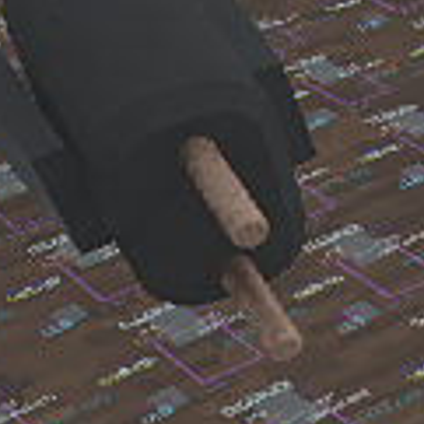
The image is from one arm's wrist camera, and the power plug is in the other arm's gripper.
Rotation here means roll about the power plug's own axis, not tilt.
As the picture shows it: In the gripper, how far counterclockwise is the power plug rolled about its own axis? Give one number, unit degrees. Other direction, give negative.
-4
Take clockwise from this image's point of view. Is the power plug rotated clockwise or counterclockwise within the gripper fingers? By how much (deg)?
4 degrees clockwise
